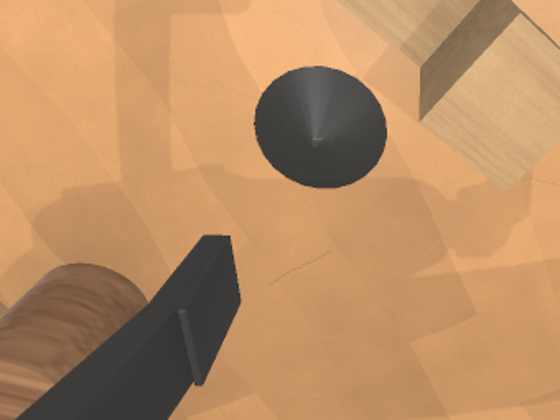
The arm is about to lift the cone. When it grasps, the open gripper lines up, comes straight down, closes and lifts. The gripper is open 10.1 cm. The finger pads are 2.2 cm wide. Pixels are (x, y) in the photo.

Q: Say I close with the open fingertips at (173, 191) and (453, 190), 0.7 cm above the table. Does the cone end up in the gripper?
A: No.
